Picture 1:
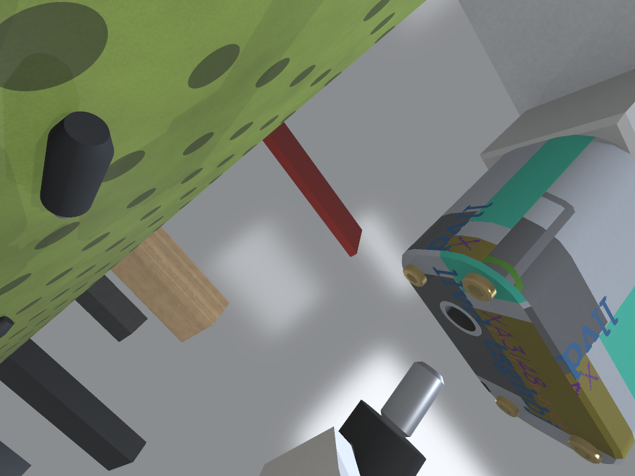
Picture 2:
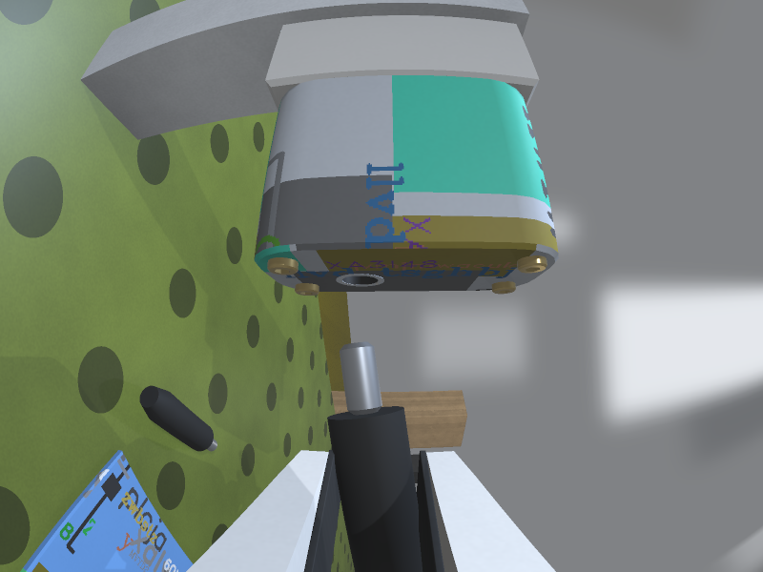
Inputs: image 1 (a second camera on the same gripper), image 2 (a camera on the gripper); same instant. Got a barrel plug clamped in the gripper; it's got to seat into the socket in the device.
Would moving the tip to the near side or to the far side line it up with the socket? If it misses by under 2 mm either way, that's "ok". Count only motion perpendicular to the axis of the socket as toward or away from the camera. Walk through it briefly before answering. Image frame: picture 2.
Picture 2: tip at [356, 343], socket at [360, 280]
Picture 1: tip at [431, 369], socket at [459, 318]
Let g be the gap along the axis, d the offset away from picture 2's camera, and s the offset to the right in picture 2
s ≈ -0.6 mm
In picture 2 it looks 10.0 mm out along the axis: 0.97 g + 0.26 d = 10.0
In picture 1 it looks 1.8 mm across the axis (right is positive): -0.73 d + 0.69 s = 1.8
Solving: g = 11.1 mm, d = -3.0 mm
Answer: far side
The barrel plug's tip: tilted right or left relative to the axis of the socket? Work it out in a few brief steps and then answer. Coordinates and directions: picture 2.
Tip at [356, 343]
30 mm back along its center line: [382, 522]
If it were straight, that would be at [357, 523]
The difference has a component of 25.8 px right
At about 6.21 px/mm, that's 25.8 / 6.21 = 4.2 mm
Its rear end leans asin(4.2 / 30) = 8° that way, so its tip points left
Answer: left
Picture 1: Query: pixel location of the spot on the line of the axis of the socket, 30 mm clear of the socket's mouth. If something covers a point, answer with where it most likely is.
[342, 451]
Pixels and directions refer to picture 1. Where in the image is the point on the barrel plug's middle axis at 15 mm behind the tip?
[376, 450]
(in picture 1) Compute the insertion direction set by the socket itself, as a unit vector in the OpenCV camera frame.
[0.73, -0.63, 0.26]
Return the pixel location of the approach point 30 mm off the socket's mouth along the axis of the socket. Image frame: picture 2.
[359, 456]
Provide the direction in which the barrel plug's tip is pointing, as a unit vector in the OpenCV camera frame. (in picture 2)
[-0.14, -0.96, 0.23]
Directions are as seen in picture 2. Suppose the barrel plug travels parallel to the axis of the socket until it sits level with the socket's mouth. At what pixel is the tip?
[357, 275]
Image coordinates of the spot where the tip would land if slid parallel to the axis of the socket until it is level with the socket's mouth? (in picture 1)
[472, 321]
